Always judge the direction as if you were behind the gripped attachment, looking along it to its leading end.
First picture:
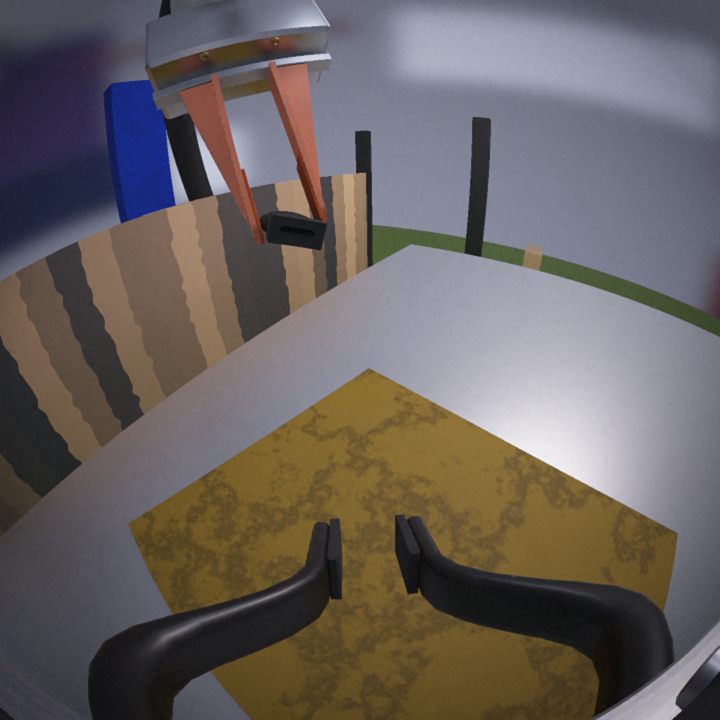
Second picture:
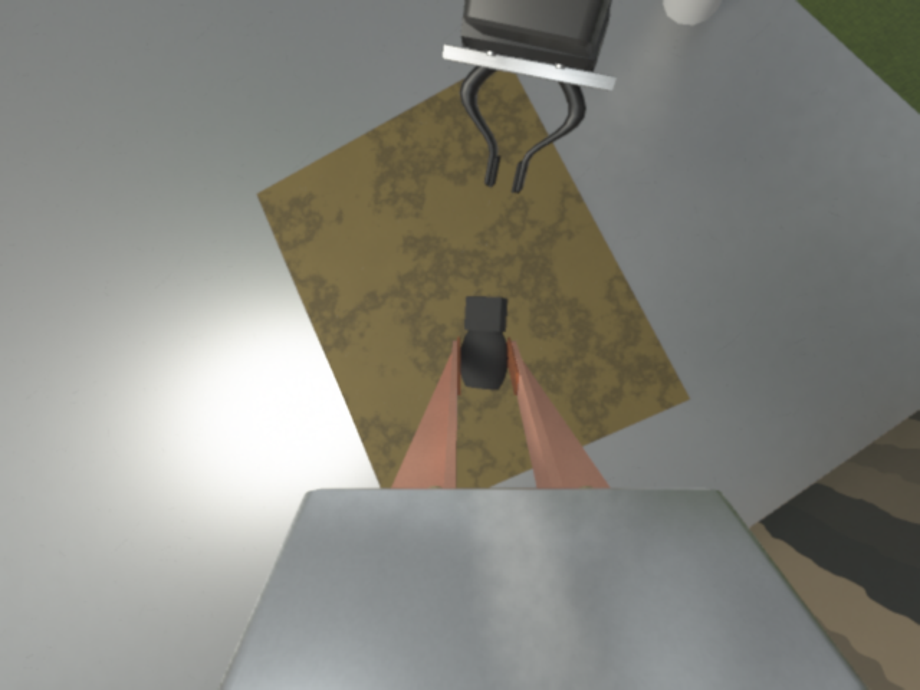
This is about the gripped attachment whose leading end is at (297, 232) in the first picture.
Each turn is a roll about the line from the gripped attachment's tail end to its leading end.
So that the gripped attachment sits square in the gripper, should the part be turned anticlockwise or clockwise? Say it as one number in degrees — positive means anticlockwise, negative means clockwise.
-25
